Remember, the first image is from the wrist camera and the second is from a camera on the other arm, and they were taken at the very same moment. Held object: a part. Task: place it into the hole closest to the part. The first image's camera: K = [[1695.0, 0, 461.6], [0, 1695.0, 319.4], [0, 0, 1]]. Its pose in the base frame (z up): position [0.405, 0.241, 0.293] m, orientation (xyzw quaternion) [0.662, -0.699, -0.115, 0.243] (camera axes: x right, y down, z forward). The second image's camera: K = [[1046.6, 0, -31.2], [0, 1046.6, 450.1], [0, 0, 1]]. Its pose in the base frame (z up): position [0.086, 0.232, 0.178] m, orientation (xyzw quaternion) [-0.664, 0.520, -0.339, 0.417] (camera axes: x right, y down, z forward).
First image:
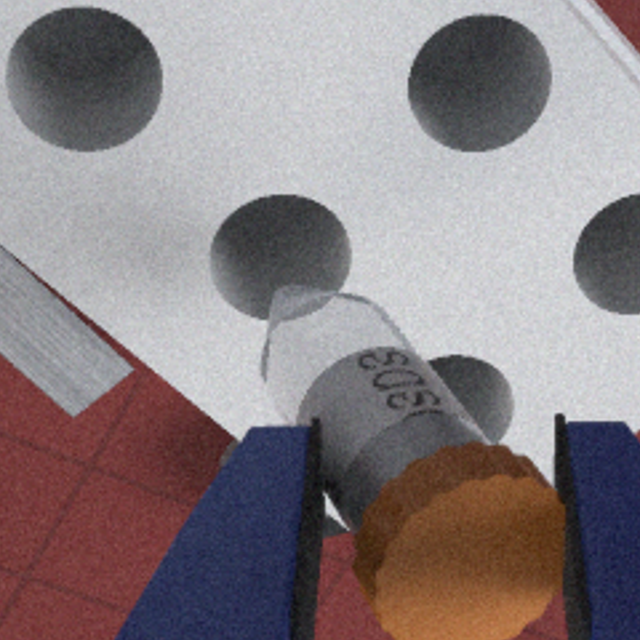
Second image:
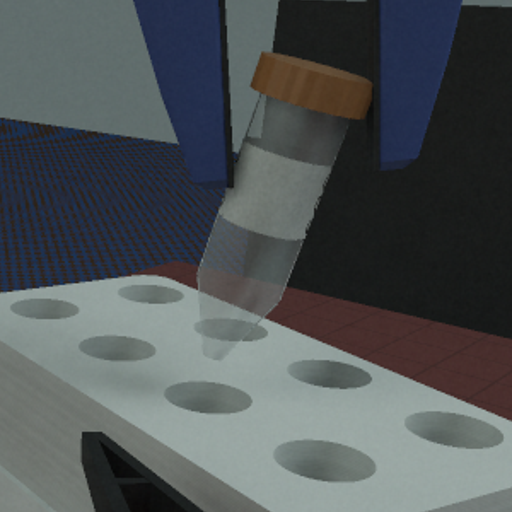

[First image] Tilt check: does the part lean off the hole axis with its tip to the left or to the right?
left

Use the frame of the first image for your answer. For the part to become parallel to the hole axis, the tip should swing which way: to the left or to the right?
right

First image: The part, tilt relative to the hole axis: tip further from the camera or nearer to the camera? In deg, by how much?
2 deg nearer

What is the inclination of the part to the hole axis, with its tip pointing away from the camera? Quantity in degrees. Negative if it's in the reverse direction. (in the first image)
-2

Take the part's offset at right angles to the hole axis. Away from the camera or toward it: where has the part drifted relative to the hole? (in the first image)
Away from it

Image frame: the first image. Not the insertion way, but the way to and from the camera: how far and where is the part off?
0.9 mm too far from the camera
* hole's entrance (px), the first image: (281, 259)
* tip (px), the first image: (288, 299)
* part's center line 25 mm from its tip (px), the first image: (357, 397)
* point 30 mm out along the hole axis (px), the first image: (306, 375)
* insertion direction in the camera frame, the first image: [-0.19, -0.48, 0.86]
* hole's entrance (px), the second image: (207, 397)
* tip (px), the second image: (212, 356)
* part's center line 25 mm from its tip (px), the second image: (254, 243)
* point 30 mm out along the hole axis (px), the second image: (224, 260)
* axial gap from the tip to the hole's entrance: 9.7 mm
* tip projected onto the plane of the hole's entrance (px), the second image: (207, 398)
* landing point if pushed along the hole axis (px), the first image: (281, 264)
